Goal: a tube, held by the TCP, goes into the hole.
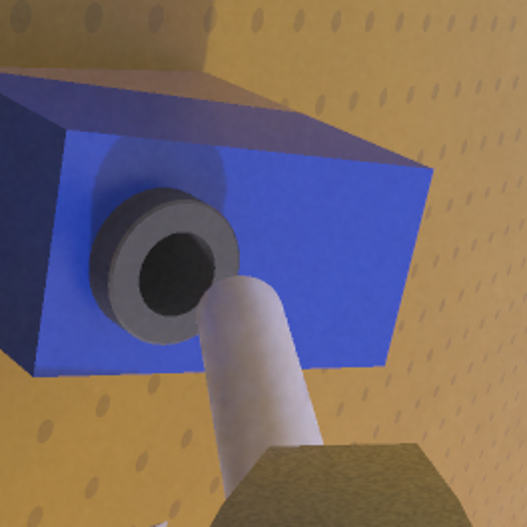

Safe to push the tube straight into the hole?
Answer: Not yet. Tilt the tube's tail end 18° toward the top of the picture and 22° away from the viewer, pivoting on its leading end. Then guide it straight in.
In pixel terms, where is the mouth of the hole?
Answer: (177, 274)
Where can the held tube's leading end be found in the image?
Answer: (240, 316)
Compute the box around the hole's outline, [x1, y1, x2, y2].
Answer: [138, 232, 214, 316]
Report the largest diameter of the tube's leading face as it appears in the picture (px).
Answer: 87 px
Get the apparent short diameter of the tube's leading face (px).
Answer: 79 px
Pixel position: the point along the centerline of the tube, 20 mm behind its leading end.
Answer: (257, 391)
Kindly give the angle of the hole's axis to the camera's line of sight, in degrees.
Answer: 37°
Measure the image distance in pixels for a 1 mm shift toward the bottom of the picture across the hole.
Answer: 7.5
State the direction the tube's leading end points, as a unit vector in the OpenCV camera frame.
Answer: [-0.18, -0.54, 0.82]
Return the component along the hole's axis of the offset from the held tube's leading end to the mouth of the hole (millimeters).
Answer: 15.6 mm
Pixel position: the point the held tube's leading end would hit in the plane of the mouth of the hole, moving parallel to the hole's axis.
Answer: (175, 275)
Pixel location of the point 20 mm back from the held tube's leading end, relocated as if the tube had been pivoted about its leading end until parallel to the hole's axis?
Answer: (335, 377)
